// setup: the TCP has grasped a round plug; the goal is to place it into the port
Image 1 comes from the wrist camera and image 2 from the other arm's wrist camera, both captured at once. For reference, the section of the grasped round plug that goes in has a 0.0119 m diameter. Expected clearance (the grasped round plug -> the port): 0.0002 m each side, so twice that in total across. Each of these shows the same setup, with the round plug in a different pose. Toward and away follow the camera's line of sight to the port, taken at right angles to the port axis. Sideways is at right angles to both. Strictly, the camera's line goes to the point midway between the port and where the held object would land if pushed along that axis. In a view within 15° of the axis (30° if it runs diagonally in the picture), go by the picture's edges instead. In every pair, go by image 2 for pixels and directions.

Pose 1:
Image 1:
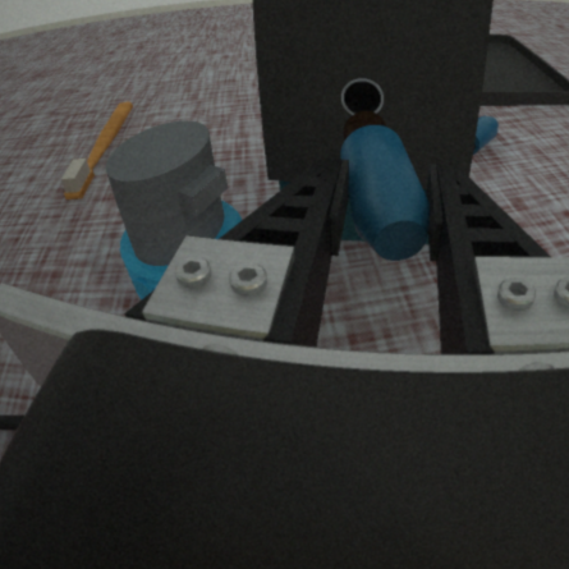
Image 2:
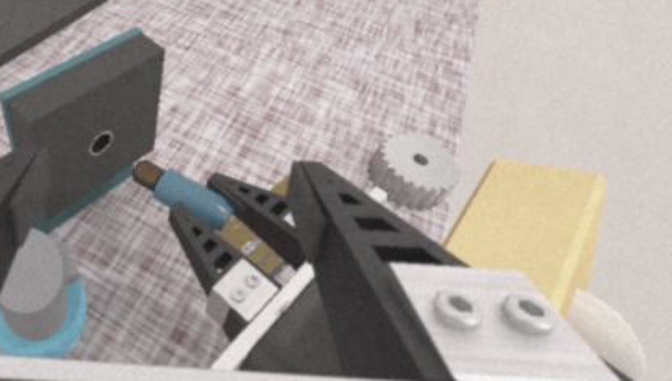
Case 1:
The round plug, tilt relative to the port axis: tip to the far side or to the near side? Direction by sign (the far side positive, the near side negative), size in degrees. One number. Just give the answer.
-6
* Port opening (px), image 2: (101, 143)

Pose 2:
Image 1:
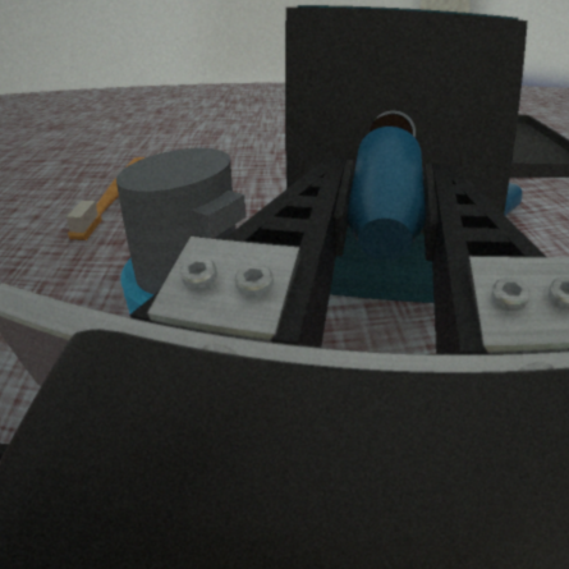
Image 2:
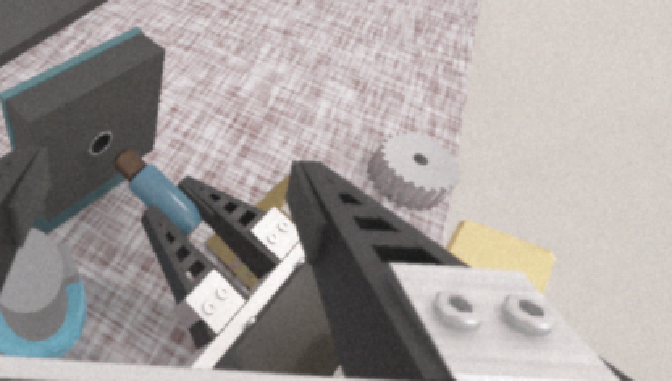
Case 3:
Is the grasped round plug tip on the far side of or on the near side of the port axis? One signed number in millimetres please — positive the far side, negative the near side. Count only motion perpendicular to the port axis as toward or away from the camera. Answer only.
-3.9
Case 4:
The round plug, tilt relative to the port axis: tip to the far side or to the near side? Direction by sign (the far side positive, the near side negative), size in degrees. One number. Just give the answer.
-10
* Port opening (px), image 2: (101, 143)

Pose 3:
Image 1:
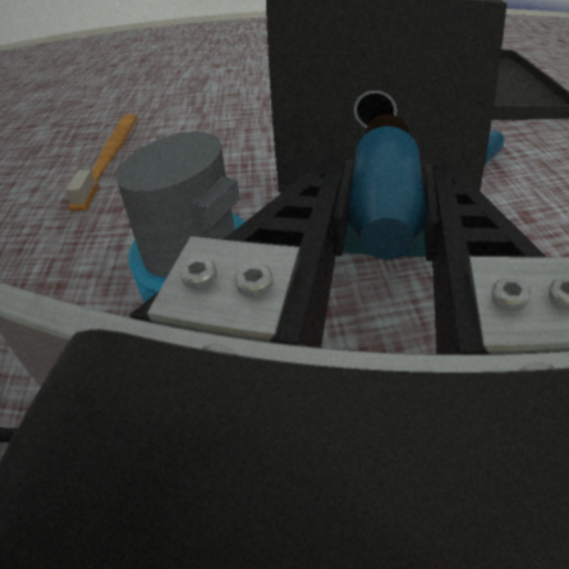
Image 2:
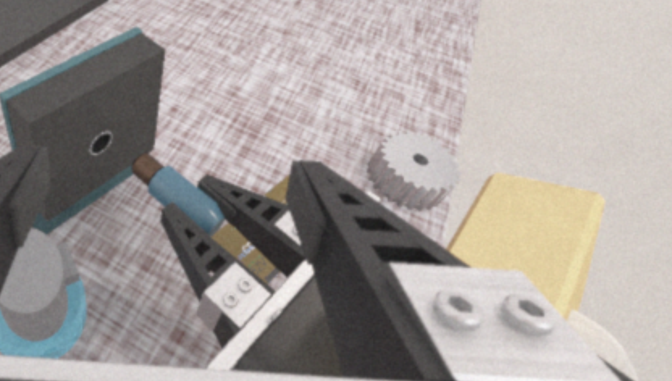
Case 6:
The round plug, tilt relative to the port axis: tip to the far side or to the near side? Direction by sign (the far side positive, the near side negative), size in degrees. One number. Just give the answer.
-1
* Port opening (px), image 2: (101, 143)

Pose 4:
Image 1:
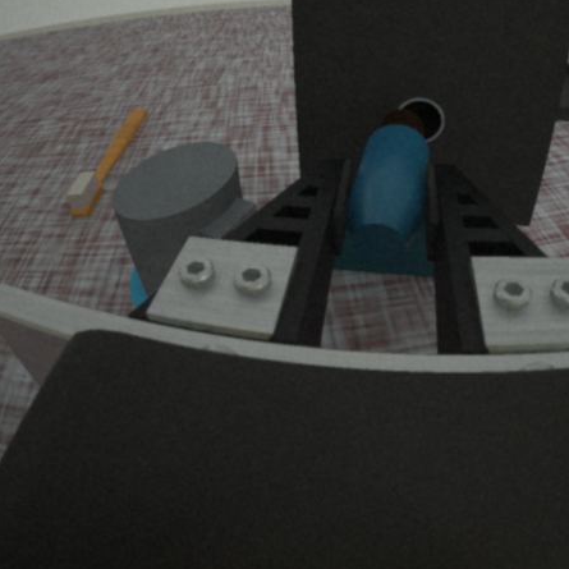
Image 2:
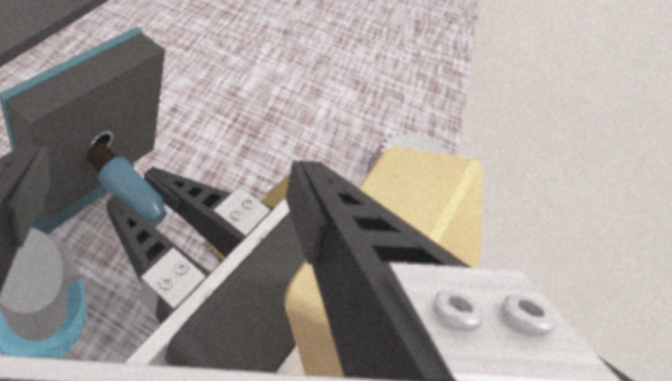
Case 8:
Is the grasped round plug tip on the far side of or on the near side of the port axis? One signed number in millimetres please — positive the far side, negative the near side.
-0.7
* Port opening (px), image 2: (101, 143)

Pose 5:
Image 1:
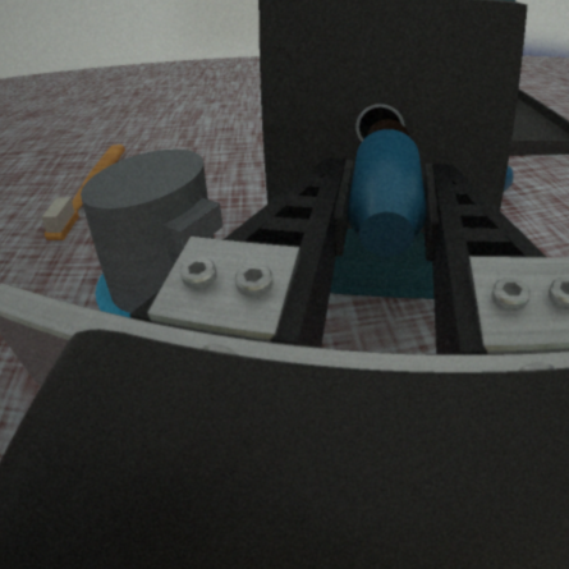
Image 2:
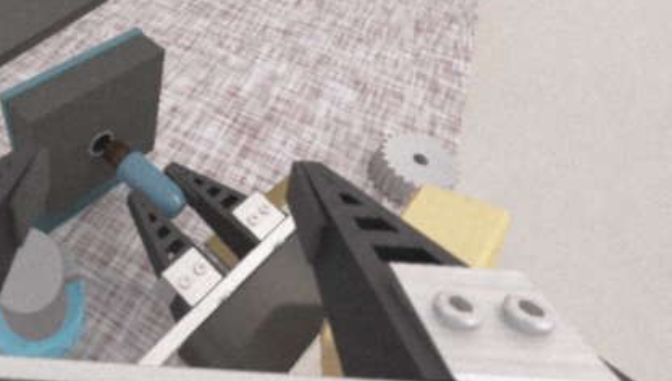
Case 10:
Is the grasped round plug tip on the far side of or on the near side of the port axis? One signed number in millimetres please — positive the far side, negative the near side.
2.7
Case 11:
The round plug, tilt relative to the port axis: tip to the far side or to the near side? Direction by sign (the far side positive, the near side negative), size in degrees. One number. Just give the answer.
-3
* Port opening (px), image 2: (101, 143)
